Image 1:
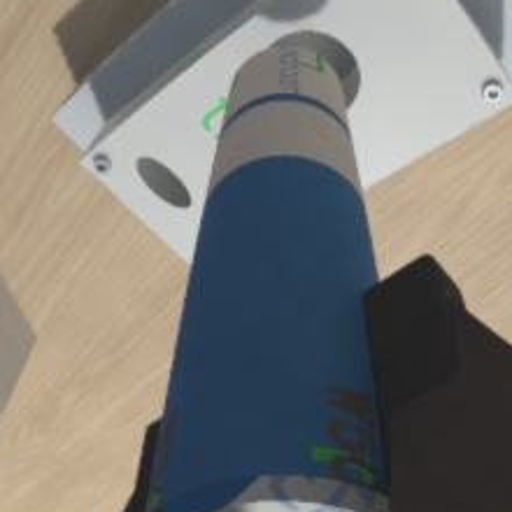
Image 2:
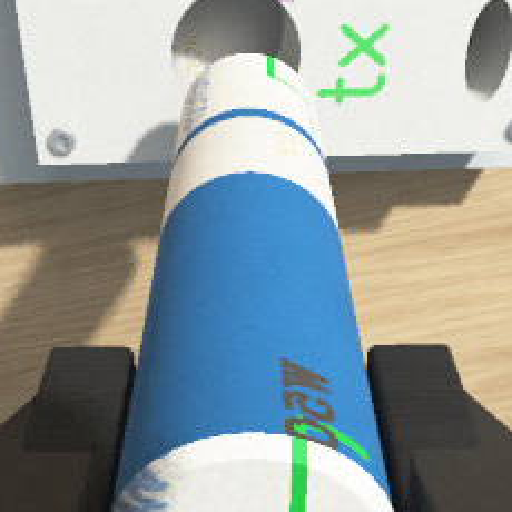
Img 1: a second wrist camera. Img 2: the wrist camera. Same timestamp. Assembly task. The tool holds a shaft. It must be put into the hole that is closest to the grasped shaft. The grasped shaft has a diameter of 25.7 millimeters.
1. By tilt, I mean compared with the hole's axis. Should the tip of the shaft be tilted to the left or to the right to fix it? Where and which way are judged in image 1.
The tip should be tilted to the right.
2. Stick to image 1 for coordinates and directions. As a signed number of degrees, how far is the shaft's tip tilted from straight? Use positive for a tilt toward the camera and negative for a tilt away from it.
-4.8°
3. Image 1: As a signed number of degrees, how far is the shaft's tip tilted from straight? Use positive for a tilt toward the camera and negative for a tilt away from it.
-4.8°
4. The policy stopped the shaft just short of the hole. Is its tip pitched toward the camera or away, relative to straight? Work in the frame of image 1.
Its tip is pitched away from the camera.
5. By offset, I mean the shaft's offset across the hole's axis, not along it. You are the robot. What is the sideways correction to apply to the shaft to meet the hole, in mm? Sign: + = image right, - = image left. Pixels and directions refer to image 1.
+5 mm
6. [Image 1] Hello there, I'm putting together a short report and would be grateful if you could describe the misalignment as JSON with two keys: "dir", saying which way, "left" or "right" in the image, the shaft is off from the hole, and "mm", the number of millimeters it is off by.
{"dir": "left", "mm": 5}
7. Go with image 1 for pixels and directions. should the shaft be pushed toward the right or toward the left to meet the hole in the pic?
toward the right
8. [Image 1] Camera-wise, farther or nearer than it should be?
Nearer
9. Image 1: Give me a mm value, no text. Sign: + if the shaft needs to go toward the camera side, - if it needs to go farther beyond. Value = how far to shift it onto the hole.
-4
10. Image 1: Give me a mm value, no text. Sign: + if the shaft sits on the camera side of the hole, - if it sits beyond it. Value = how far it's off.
4
